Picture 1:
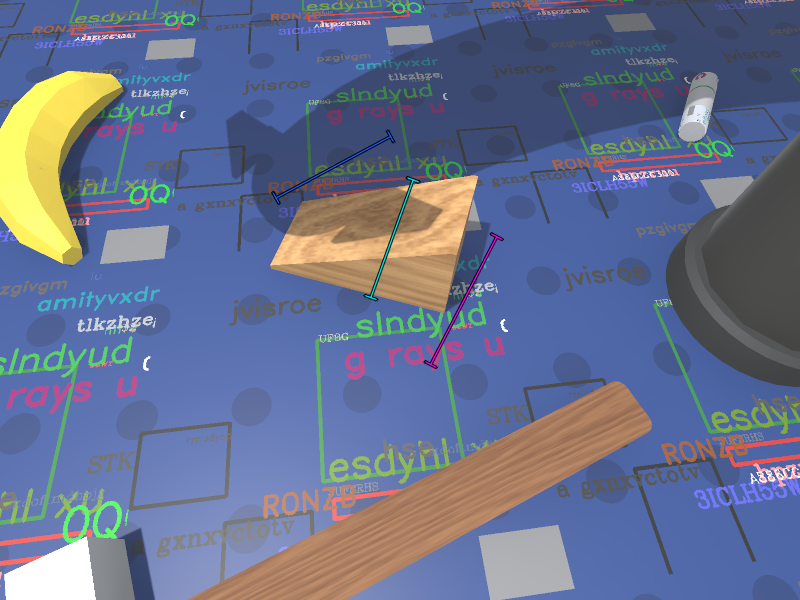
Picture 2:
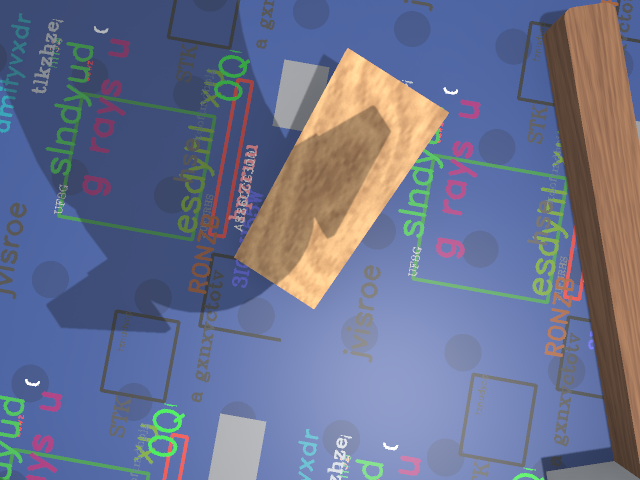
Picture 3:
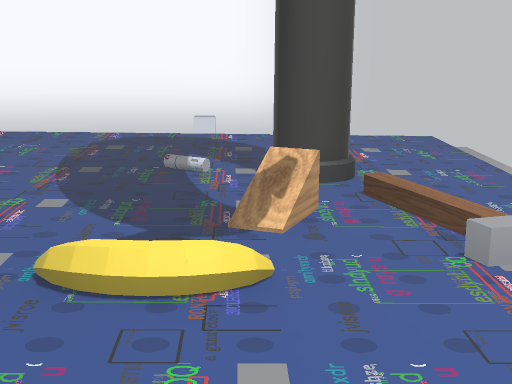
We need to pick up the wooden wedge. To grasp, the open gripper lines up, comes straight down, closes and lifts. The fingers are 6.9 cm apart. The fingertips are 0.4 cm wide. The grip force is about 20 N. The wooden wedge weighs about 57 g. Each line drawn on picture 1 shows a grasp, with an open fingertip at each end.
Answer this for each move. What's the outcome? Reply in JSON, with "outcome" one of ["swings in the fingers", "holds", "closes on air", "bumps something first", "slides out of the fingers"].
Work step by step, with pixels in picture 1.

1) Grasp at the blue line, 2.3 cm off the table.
Open fingertips: (275, 197) and (390, 136)
Way in: clear.
Between the pads: nothing. They close 1.4 cm short of it.
Answer: {"outcome": "closes on air"}
